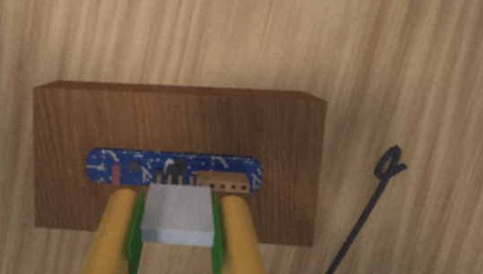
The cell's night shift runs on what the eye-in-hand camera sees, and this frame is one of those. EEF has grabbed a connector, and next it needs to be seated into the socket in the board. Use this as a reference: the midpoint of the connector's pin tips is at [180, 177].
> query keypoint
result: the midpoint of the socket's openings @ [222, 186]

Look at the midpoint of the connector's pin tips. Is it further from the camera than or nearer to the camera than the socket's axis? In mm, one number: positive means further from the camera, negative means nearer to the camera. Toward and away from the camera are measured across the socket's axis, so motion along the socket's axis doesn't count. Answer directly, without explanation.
-7
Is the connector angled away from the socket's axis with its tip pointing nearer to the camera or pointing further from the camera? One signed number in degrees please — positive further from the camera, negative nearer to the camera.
-9
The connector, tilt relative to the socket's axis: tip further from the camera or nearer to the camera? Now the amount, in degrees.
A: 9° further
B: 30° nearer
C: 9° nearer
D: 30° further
C
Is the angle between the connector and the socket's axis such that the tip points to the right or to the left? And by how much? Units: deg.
right, 1°
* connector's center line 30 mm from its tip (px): [177, 221]
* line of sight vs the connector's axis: 33°
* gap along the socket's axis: 2 mm
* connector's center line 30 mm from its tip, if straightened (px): [178, 210]
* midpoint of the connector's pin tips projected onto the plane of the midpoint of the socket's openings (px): [180, 175]
